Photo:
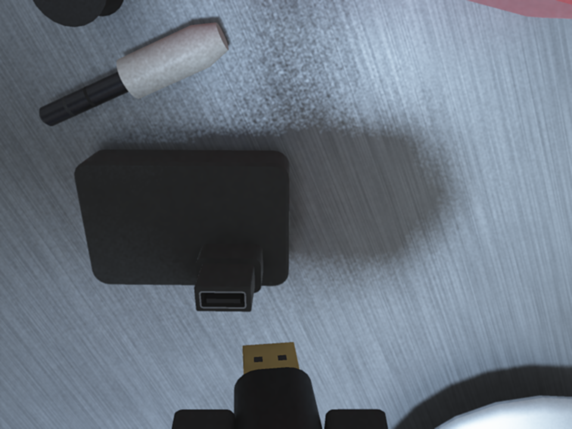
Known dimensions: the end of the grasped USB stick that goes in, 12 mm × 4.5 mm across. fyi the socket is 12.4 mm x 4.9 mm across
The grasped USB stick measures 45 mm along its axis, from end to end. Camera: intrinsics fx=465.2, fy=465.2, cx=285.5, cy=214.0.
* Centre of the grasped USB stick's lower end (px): [268, 351]
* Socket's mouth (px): [222, 299]
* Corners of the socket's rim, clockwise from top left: [200, 292], [244, 292], [244, 307], [201, 306]
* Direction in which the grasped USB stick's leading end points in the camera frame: [-0.11, -0.35, 0.93]
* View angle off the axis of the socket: 35°
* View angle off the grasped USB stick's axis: 37°
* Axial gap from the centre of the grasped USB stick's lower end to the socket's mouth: 24 mm
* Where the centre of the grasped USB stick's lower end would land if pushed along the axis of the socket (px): [272, 293]

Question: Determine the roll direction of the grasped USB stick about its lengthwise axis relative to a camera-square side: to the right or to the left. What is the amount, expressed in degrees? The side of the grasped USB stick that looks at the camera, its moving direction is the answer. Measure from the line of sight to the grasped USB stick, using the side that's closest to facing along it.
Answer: Right, 5°

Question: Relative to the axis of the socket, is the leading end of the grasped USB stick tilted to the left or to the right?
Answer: Left

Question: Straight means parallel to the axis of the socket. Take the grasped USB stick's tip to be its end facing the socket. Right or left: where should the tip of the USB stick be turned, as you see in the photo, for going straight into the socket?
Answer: right

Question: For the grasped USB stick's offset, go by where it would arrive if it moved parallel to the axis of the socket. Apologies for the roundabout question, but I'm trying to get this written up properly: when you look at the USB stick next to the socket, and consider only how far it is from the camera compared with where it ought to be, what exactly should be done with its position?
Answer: Move it farther from the camera

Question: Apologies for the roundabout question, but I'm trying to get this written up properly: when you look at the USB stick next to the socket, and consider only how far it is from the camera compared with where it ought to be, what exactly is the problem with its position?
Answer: It's too close to the camera

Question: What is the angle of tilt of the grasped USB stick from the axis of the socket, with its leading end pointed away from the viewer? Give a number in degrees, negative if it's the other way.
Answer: +5
